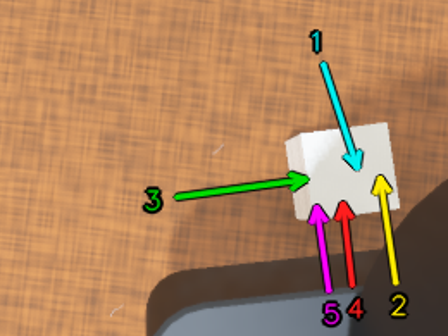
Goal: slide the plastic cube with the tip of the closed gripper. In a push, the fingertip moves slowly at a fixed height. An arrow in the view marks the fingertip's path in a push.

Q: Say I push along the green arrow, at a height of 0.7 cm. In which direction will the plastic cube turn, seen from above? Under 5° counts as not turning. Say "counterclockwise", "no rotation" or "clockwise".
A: no rotation
